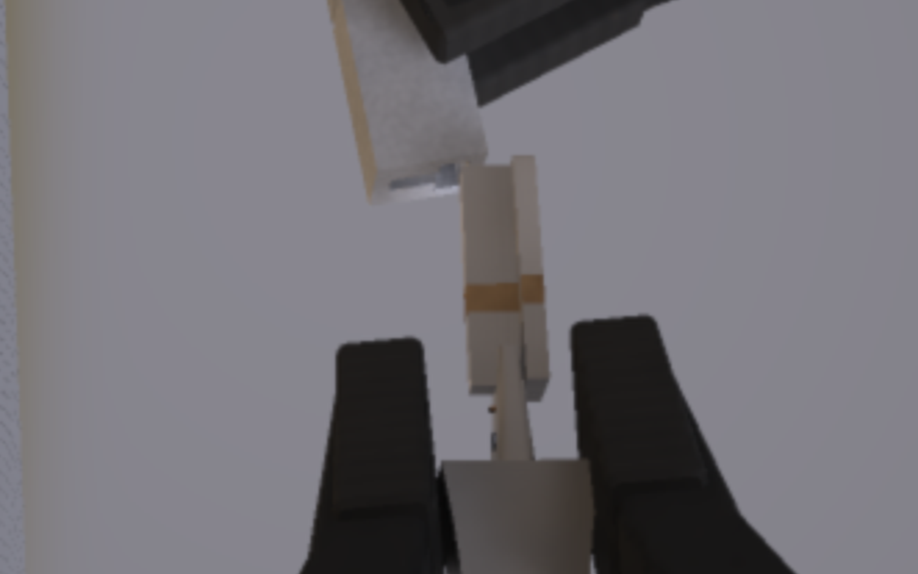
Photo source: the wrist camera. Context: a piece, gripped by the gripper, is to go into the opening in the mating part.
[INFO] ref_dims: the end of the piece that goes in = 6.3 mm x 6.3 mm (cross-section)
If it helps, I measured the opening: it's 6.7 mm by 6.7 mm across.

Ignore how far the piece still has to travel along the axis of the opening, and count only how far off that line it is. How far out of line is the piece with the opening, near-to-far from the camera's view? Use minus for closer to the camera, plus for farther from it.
-5 mm

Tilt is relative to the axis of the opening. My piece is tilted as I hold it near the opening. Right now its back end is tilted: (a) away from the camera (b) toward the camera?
b

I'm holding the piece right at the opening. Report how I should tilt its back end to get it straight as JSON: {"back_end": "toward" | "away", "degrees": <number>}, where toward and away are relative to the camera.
{"back_end": "away", "degrees": 7}

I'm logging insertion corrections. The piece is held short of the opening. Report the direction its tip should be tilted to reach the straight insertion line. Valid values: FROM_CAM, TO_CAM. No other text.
TO_CAM

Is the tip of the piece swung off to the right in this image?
Yes.

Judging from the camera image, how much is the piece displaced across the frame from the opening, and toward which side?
6 mm toward the right

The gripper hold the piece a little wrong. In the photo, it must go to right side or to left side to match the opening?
Left side

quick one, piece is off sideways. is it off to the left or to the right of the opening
to the right
